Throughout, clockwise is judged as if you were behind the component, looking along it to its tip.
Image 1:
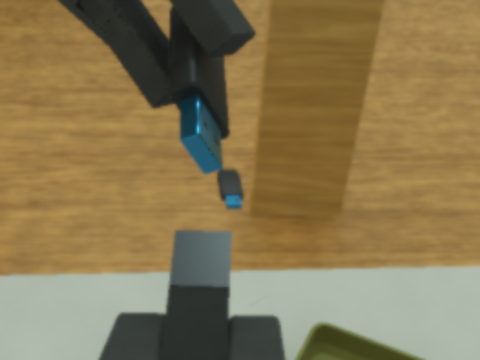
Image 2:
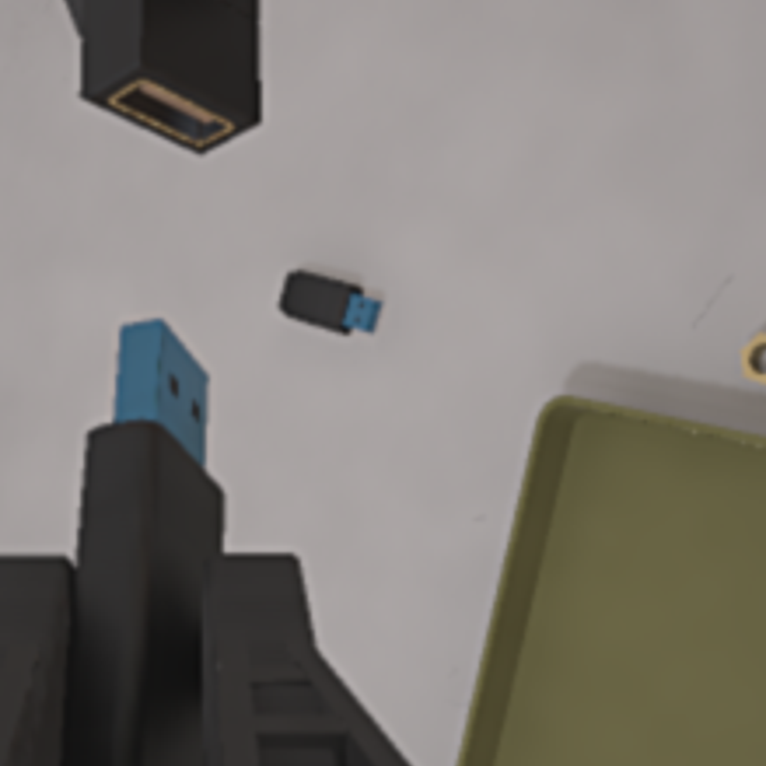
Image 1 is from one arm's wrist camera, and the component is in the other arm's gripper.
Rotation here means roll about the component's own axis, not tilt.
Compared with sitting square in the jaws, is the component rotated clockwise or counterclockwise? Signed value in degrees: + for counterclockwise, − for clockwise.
+22.2
